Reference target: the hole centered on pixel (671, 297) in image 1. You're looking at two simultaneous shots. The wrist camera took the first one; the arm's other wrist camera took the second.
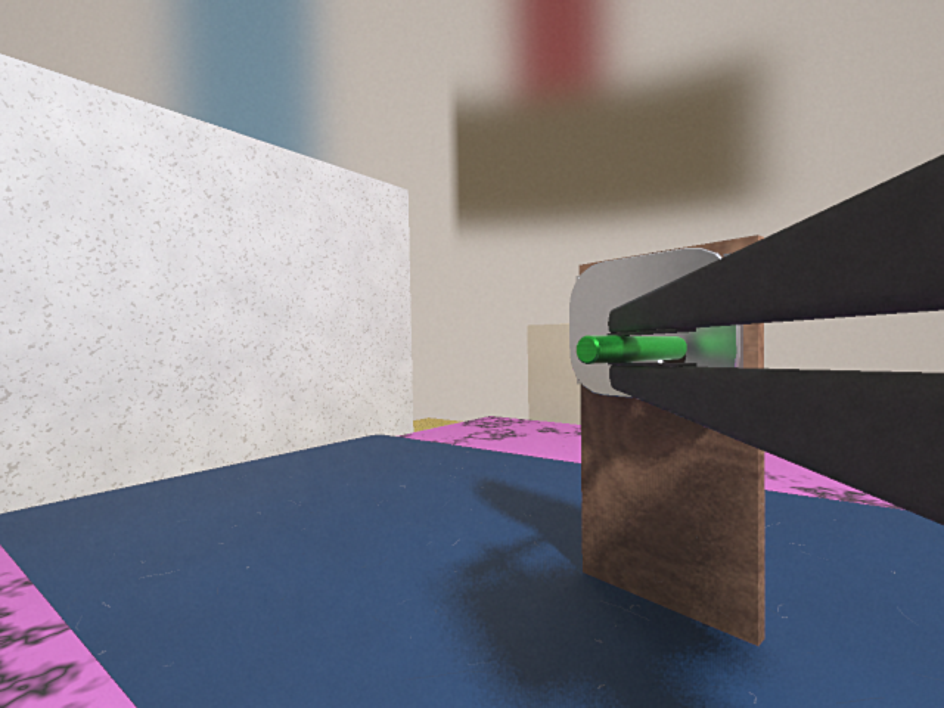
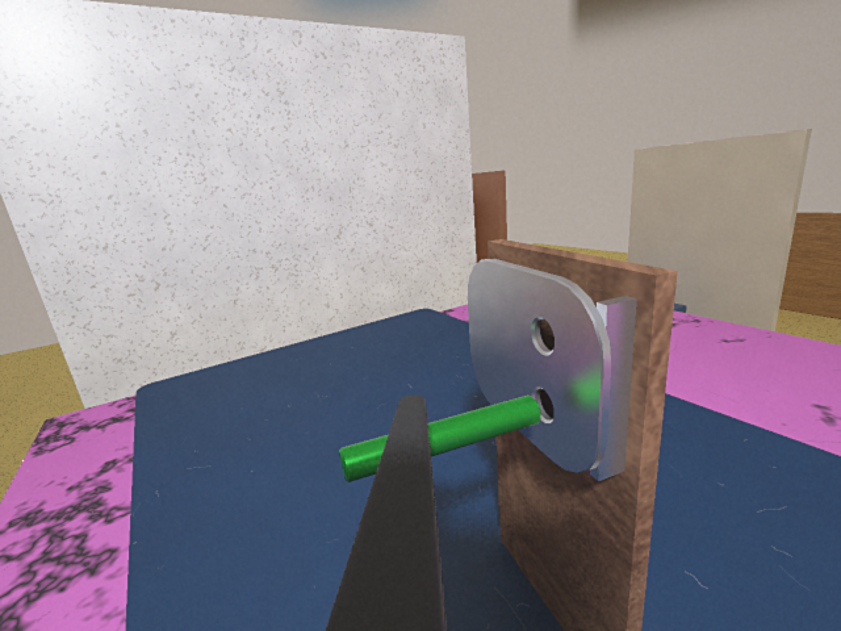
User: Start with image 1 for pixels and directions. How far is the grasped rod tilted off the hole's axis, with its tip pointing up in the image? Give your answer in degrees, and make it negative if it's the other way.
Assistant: 0

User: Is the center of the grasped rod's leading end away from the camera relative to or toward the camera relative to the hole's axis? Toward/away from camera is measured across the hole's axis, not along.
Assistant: toward

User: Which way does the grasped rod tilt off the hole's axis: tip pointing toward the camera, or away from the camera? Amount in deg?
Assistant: 0°

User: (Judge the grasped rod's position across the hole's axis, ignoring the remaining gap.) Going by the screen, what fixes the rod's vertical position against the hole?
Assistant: Bring it higher

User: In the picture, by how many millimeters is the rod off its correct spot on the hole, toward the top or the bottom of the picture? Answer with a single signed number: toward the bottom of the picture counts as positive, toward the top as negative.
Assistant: +16.5 mm
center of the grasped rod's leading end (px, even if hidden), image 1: (676, 347)
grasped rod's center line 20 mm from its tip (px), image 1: (644, 348)
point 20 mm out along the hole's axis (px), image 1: (640, 294)
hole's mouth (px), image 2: (542, 336)
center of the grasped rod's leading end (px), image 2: (533, 409)
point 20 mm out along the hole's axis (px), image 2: (471, 353)
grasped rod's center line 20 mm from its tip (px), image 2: (461, 430)
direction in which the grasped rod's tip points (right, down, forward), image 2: [0.93, -0.19, 0.31]
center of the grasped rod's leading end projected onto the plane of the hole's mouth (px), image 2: (553, 403)
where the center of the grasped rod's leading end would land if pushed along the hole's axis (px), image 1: (684, 347)
